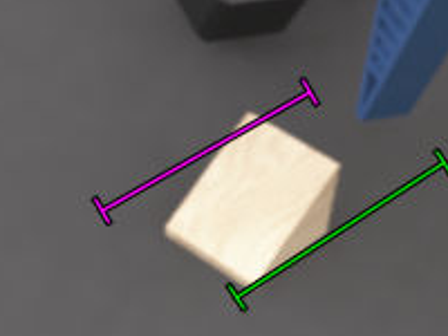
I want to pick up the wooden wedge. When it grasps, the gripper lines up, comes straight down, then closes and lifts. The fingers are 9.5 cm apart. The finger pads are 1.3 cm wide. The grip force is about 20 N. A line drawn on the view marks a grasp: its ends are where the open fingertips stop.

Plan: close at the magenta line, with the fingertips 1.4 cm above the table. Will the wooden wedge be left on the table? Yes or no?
Yes
